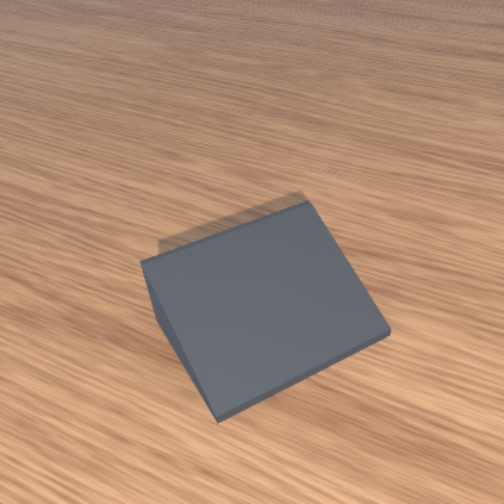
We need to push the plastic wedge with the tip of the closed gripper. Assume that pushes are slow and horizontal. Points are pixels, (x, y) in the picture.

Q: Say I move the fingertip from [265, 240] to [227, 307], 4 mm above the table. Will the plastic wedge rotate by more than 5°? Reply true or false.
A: true
